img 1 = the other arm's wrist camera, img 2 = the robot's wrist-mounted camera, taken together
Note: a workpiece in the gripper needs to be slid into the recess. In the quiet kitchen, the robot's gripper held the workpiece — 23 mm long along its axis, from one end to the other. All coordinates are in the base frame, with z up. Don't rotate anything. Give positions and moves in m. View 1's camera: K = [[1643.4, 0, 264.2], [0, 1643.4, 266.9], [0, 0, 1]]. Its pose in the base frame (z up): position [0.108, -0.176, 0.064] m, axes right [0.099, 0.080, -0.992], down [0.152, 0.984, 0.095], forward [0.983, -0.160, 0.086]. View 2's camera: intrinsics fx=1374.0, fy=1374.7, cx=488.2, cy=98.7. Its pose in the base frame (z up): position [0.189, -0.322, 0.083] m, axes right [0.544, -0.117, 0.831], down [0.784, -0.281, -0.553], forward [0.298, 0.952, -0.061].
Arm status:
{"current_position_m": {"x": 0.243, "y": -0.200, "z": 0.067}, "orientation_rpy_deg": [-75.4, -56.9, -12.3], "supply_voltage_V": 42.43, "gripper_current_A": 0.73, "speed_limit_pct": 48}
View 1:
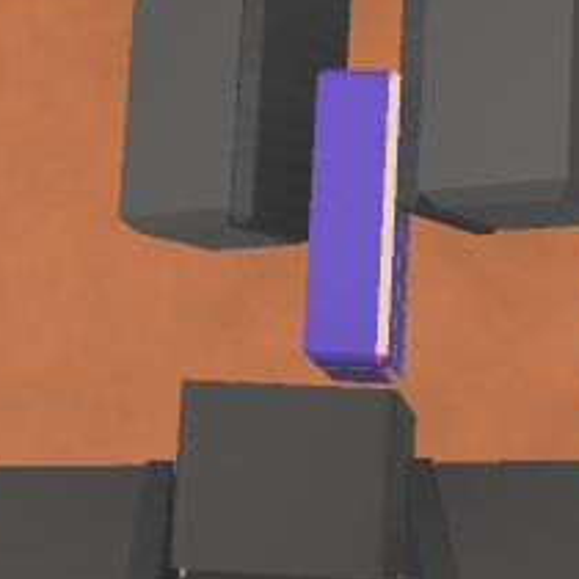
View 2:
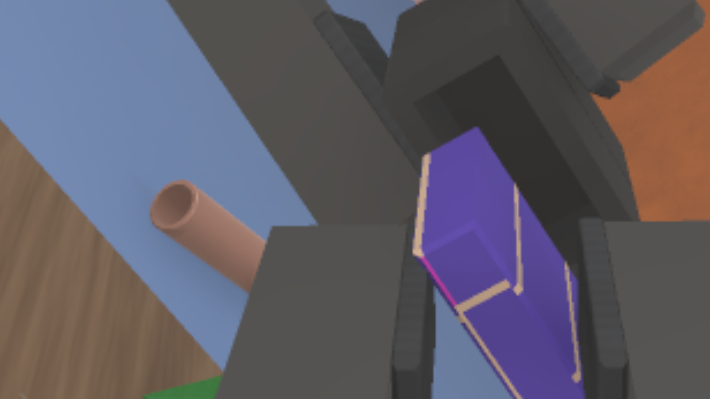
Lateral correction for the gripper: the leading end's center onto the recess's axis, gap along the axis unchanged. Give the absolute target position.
{"x": 0.240, "y": -0.200, "z": 0.070}
